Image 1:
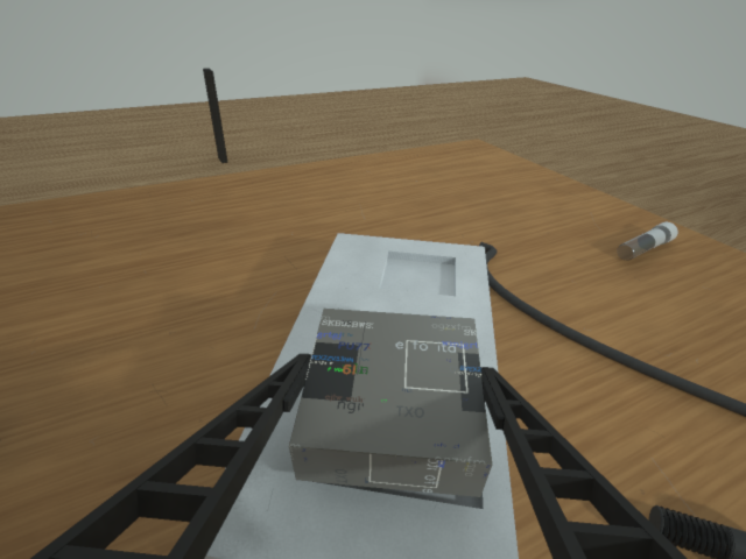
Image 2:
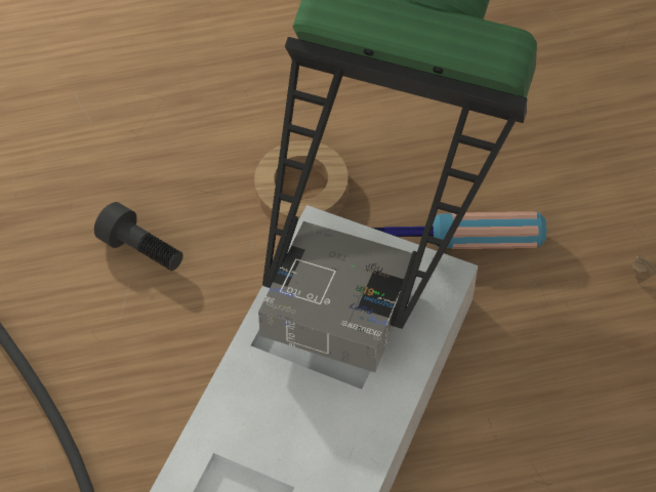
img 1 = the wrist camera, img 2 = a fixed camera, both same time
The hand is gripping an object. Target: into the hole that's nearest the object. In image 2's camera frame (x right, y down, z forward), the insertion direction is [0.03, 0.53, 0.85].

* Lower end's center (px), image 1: (392, 409)
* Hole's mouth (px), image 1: (400, 420)
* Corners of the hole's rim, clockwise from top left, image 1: (340, 357), (476, 374), (483, 509), (302, 480)
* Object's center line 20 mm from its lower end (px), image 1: (394, 374)
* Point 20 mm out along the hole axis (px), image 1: (403, 383)
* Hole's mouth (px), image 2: (330, 317)
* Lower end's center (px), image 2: (338, 307)
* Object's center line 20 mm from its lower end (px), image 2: (338, 282)
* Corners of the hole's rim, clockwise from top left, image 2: (301, 251), (408, 290), (361, 389), (250, 345)
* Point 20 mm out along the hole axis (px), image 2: (329, 297)
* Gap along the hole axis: 9 mm
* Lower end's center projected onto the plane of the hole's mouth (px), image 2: (338, 315)
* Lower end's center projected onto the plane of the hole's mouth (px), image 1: (391, 425)
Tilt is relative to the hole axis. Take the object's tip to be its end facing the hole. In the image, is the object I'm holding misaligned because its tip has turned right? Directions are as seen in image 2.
No
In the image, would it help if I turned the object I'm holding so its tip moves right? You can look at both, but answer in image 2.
Yes
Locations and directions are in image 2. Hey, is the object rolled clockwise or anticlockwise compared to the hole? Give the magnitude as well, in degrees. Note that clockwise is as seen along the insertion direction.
Anticlockwise, 4 deg
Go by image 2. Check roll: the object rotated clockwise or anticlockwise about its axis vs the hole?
Anticlockwise
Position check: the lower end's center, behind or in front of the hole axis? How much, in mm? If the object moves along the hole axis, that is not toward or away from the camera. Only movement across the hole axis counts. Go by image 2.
Behind, 1 mm
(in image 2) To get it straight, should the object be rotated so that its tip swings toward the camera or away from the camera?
Away from the camera
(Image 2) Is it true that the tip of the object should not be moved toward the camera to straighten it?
Yes
